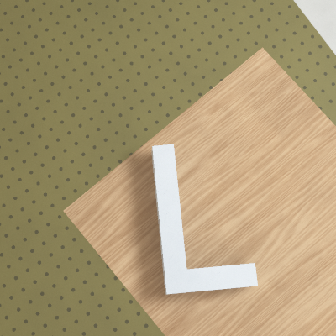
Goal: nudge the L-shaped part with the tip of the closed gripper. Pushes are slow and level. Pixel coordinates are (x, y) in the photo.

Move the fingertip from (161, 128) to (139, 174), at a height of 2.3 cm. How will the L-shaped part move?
It slides, and turns counterclockwise by about 15° (seen from above).
